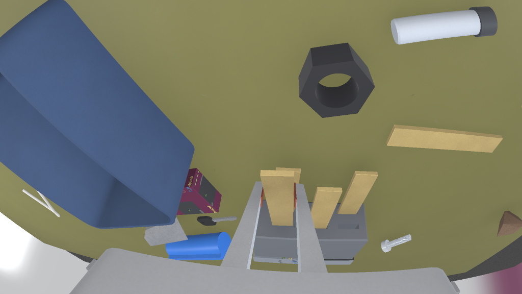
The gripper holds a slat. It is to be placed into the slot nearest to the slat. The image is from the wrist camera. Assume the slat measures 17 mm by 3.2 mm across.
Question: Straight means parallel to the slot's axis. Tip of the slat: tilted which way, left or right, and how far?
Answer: 3° to the right
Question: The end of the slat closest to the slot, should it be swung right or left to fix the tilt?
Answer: It should be swung left.
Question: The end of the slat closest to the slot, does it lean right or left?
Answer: It leans right.
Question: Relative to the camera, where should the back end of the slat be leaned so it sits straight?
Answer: Away from the camera
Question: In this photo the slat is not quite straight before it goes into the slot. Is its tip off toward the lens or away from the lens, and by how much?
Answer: Away from the lens, 10°
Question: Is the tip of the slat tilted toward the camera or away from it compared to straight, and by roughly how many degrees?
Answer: Away from the camera, 10°
